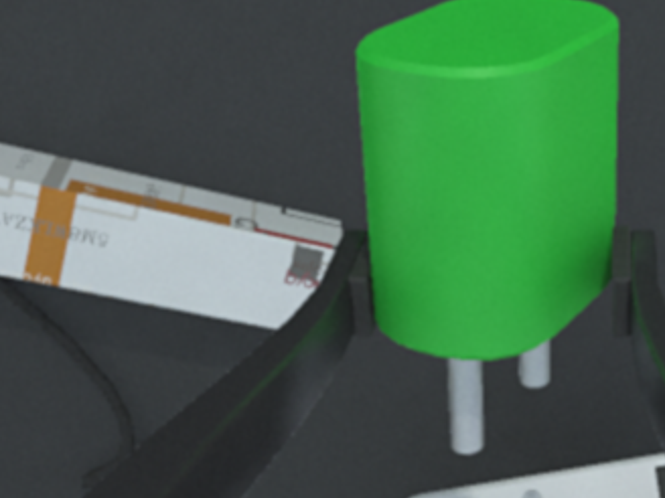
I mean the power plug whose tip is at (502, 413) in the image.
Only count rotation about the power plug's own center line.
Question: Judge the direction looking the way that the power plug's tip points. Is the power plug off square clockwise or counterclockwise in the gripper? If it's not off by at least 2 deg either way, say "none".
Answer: Clockwise
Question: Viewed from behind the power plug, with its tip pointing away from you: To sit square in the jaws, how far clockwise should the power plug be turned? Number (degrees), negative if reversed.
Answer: -25
